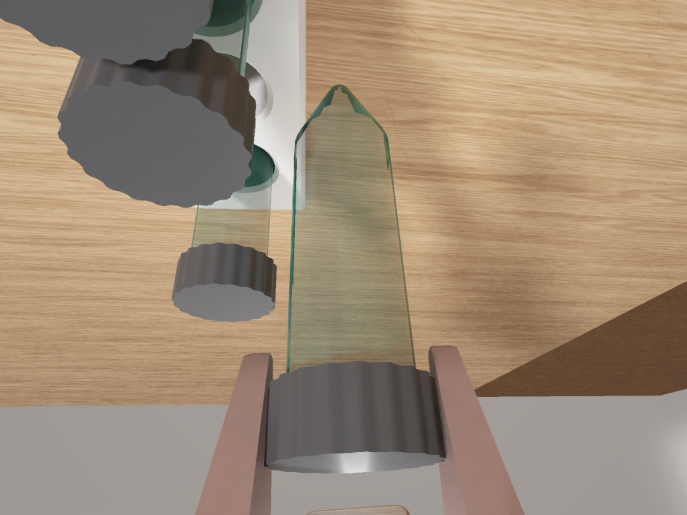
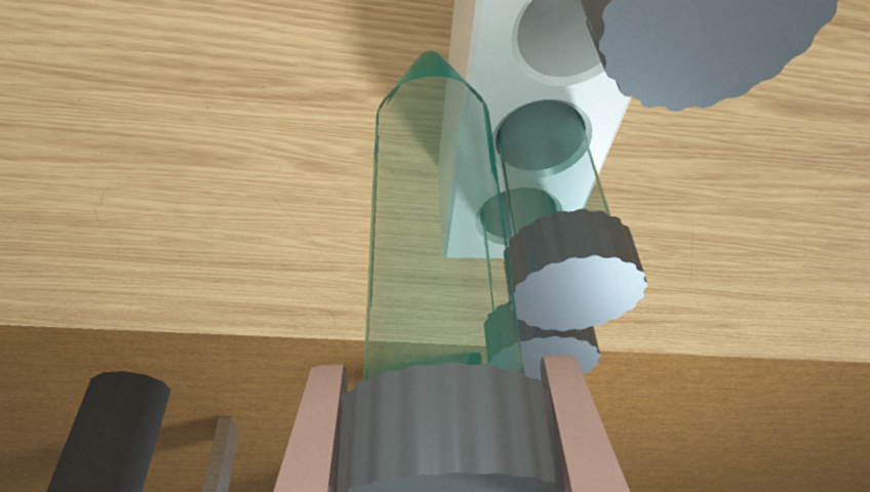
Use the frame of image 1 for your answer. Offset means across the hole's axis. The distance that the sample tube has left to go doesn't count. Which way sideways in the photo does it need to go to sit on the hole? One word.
left

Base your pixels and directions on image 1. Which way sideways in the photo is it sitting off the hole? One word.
right

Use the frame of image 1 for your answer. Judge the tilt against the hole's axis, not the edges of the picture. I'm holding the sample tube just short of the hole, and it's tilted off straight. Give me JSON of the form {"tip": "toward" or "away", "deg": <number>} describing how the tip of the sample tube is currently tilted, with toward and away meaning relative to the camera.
{"tip": "away", "deg": 2.9}

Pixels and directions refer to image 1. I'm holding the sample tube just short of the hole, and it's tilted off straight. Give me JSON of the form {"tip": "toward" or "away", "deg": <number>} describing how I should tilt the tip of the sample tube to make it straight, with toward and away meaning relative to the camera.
{"tip": "toward", "deg": 2.9}

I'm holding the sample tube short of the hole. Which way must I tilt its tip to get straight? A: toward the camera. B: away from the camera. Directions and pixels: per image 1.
A

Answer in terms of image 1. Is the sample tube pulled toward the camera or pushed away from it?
pulled
